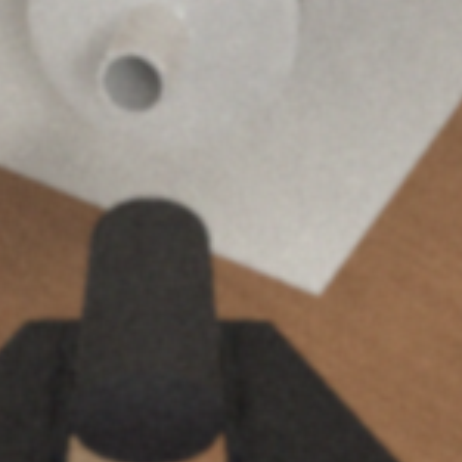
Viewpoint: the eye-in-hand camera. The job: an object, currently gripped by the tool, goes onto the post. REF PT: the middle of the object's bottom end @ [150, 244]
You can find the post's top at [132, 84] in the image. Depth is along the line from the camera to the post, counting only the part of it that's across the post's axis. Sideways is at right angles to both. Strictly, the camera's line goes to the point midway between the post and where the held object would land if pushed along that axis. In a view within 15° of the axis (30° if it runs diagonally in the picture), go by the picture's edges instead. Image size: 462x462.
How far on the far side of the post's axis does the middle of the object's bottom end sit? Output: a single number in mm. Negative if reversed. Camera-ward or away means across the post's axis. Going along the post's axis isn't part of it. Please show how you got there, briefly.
Leading end at [150, 244], post at [132, 84]
Gap along the axis ≈ 32.9 mm
Pushed straight on, it lands at [188, 129]
Its miss has a component of 19.2 px away from the camera
Scale that way ≈ 5.15 px/mm
Offset = 19.2 / 5.15 = 3.7 mm
=> +3.7
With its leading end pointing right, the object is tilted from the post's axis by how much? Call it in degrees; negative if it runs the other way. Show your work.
Leading end at [150, 244]
30 mm back along its center line: [147, 414]
If it were straight, that would be at [95, 409]
The difference has a component of 49.1 px right
At about 8.9 px/mm, that's 49.1 / 8.9 = 5.5 mm
Its rear end leans asin(5.5 / 30) = 11° that way, so its leading end points left
=> -11
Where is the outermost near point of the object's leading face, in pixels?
[171, 198]
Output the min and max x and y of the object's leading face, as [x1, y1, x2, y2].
[89, 195, 210, 289]
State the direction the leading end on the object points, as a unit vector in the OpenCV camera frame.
[0.00, -0.67, 0.74]
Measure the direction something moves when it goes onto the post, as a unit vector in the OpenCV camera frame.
[0.19, -0.66, 0.73]
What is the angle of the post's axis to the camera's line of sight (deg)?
29°
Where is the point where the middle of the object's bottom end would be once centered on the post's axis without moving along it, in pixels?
[79, 192]
